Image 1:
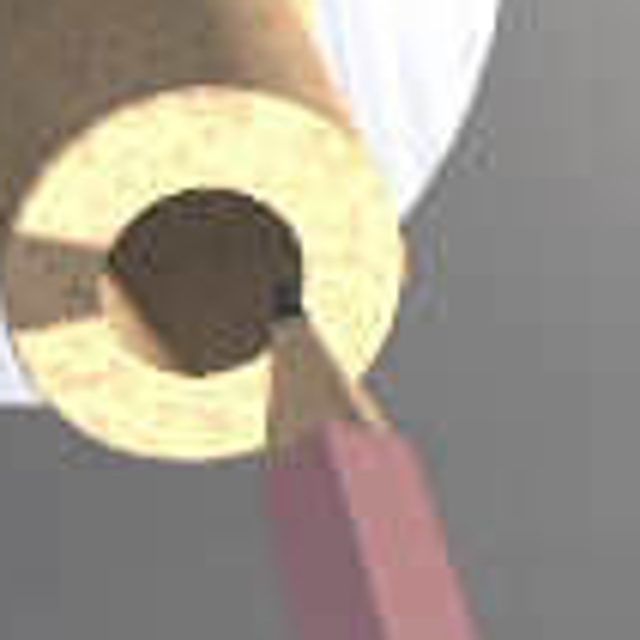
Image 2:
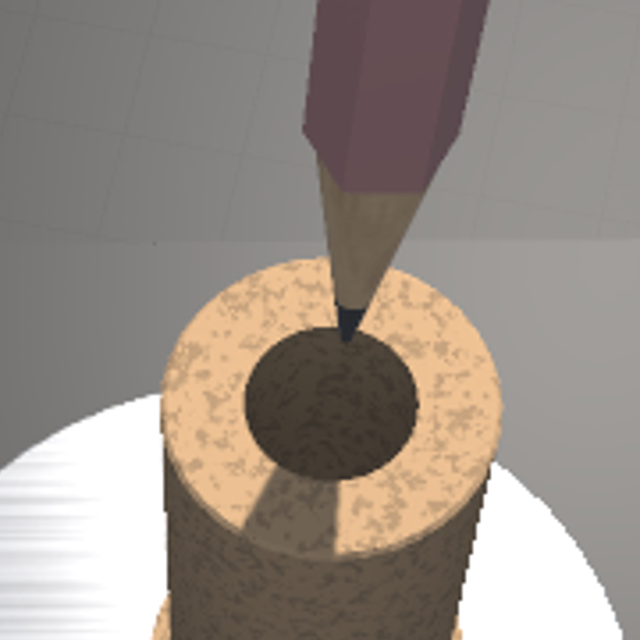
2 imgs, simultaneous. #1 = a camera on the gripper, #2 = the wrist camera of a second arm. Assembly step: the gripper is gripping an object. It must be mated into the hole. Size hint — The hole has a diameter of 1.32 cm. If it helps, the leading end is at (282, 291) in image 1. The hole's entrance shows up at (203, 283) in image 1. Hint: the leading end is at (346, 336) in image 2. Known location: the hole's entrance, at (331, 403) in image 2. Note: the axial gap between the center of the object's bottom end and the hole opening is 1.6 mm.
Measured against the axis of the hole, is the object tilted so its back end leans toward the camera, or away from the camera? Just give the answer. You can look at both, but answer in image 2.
Toward
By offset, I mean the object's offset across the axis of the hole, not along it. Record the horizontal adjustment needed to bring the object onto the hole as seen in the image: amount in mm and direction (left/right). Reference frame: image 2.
0.7 mm left
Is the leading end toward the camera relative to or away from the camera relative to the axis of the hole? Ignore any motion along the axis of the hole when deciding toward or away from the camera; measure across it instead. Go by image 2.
Away
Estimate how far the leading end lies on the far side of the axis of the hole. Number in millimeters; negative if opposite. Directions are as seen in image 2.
4.7
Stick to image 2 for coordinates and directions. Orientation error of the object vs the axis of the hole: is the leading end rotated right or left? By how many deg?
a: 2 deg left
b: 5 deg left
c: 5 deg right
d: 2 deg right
a
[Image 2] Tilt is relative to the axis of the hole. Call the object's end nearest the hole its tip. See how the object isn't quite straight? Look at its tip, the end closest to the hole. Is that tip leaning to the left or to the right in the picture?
Left
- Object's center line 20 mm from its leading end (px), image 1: (329, 460)
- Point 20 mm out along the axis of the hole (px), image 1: (254, 437)
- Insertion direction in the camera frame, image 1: [-0.13, -0.51, 0.85]
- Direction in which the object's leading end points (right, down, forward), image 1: [-0.10, -0.55, 0.83]
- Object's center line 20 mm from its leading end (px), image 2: (374, 168)
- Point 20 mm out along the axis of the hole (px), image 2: (346, 233)
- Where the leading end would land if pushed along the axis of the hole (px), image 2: (345, 348)
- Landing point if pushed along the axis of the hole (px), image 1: (277, 280)
